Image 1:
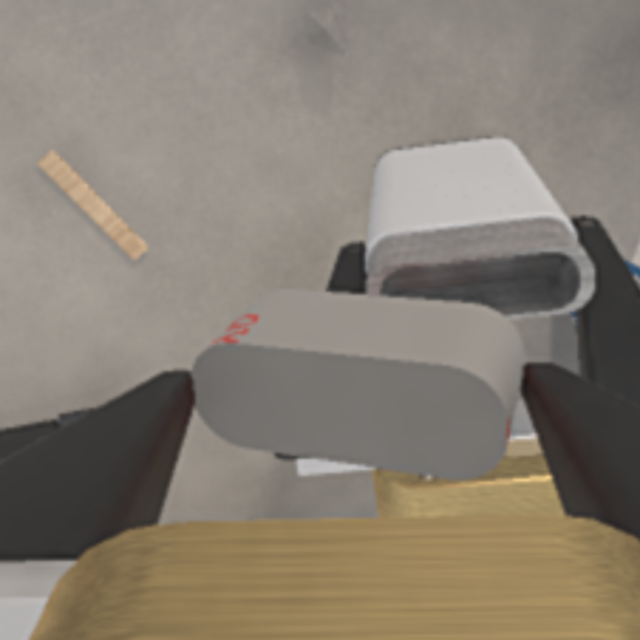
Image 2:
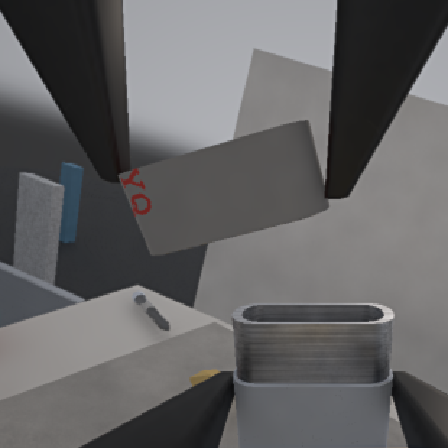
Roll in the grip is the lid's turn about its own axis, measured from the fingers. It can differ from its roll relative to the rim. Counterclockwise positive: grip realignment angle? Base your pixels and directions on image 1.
-2°

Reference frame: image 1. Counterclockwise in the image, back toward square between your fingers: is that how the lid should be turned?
No

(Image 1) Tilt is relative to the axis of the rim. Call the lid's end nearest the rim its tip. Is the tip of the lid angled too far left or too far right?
Too far right

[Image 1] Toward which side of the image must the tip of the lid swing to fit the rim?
Left

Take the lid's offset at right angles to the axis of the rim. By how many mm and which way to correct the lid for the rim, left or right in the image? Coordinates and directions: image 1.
21.8 mm right

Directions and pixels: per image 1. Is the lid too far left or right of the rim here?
left

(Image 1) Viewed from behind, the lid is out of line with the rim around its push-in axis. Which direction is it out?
Clockwise

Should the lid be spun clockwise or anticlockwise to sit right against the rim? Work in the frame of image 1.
anticlockwise
